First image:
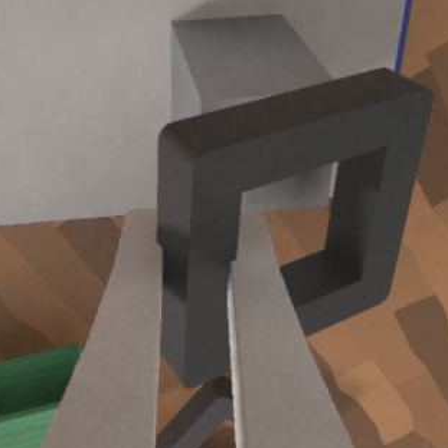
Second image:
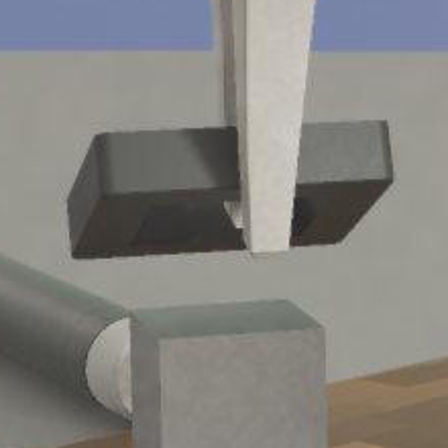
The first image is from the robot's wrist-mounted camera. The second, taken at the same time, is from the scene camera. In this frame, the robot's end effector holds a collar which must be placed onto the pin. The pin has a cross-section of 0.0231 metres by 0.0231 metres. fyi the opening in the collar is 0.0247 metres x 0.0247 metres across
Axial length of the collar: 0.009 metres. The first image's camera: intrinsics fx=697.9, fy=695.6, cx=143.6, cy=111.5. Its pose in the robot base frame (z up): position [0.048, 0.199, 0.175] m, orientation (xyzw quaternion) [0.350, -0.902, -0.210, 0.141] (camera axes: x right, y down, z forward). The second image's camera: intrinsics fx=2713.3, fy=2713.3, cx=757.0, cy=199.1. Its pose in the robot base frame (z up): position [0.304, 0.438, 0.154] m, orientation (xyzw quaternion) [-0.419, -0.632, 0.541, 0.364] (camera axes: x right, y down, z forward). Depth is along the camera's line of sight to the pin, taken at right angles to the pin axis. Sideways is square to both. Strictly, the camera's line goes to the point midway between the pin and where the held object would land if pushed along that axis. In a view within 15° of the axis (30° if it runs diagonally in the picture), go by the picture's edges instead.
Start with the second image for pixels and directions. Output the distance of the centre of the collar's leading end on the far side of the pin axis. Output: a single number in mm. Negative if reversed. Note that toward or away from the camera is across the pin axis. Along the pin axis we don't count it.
-3.3

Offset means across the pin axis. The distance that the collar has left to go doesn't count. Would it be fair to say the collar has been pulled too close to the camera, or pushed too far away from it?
pulled

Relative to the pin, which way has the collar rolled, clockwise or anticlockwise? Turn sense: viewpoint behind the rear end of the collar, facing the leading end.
Clockwise

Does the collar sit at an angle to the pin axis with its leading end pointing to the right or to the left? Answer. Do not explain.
Right

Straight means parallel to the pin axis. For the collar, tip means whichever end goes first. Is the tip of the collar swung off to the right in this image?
Yes.

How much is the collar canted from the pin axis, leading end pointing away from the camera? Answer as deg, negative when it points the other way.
-22

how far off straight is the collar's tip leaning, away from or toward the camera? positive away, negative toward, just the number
-22°
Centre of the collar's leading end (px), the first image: x=270, y=209
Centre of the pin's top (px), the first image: x=267, y=155
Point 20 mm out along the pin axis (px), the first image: x=304, y=229
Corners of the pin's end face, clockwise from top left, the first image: x=201, y=100, x=342, y=90, x=327, y=205, x=199, y=216
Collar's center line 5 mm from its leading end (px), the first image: x=292, y=227
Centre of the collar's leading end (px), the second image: x=228, y=221
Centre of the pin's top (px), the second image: x=225, y=318
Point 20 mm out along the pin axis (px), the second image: x=222, y=179
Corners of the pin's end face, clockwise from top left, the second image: x=129, y=309, x=287, y=298, x=325, y=327, x=159, y=339
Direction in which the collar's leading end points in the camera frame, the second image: [0.13, 0.97, -0.20]
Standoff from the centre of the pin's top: 14.5 mm
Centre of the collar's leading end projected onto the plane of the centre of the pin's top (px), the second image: x=231, y=322
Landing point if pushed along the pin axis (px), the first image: x=248, y=157

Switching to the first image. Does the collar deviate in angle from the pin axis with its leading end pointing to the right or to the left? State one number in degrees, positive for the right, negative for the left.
-20
